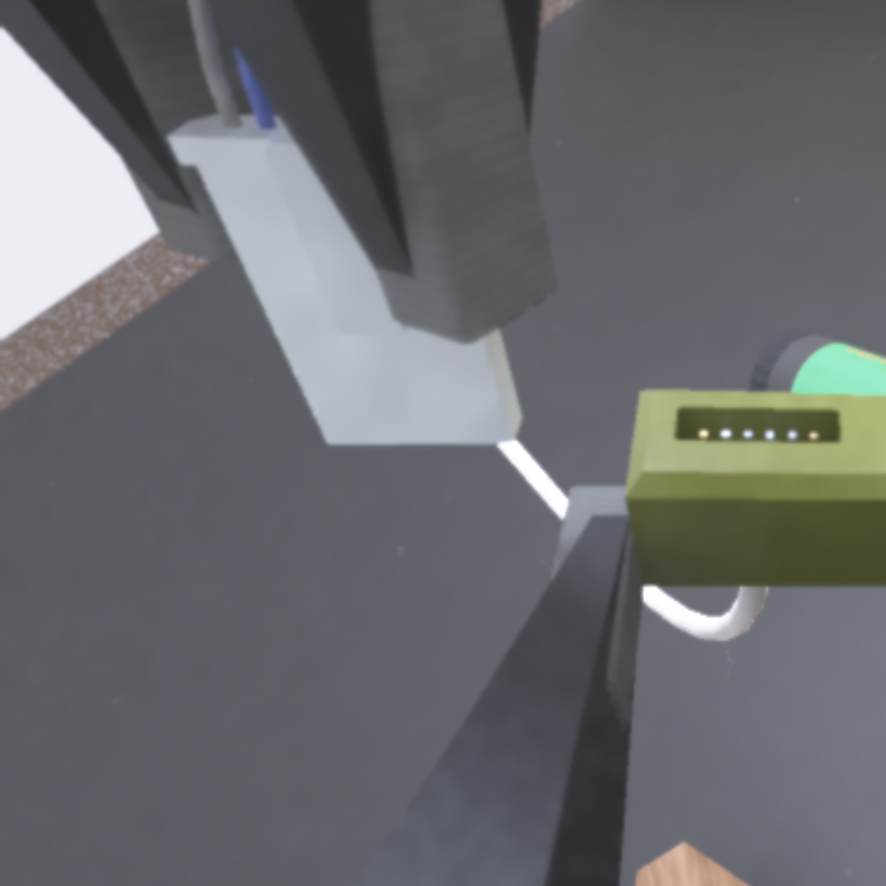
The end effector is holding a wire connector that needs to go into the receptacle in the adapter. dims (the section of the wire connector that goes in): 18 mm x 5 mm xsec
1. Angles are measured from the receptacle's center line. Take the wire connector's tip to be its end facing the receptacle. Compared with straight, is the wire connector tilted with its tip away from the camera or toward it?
It's tilted with its tip toward the camera.
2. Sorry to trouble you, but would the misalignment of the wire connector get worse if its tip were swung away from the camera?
No
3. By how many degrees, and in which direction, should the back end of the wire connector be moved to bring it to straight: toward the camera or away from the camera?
8°, toward the camera
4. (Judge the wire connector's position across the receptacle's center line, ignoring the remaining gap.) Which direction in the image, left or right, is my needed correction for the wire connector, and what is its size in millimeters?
Right, 33.8 mm
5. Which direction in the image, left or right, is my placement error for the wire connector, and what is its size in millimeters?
Left, 33.8 mm
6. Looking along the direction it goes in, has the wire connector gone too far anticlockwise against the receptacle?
Yes
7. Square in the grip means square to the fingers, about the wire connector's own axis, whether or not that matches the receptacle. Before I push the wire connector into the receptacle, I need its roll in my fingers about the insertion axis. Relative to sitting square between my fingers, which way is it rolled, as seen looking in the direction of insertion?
Counterclockwise
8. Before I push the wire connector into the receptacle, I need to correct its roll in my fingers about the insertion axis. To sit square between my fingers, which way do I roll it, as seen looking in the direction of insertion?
Clockwise
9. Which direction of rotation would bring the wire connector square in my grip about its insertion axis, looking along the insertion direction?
Clockwise
